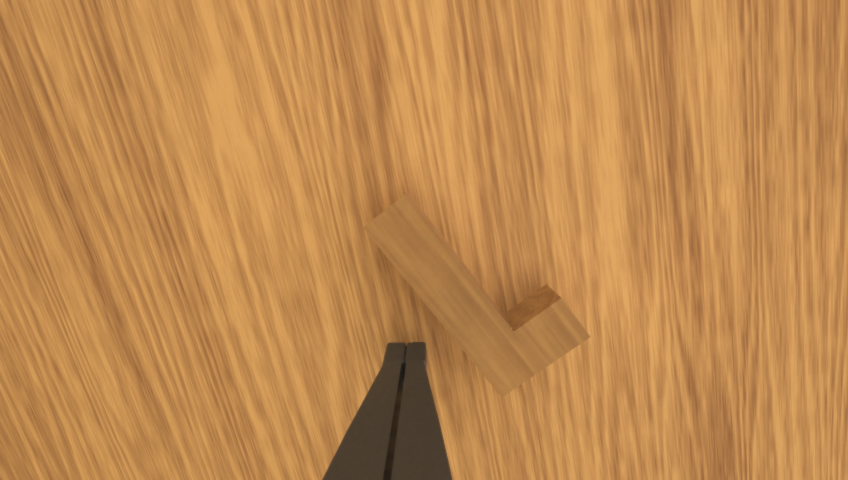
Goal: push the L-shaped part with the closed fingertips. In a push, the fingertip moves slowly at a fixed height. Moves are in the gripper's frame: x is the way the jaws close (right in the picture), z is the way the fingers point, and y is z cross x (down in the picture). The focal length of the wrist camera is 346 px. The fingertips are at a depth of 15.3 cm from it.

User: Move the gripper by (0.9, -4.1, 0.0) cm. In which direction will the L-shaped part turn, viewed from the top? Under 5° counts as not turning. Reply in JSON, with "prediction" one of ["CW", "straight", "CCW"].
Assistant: {"prediction": "CW"}

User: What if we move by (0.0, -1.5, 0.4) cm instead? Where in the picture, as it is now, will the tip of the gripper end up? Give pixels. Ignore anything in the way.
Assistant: (406, 319)

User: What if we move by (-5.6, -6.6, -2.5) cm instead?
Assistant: (231, 214)

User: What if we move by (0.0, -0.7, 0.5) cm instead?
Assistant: (407, 335)

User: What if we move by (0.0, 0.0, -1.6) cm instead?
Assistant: (404, 375)
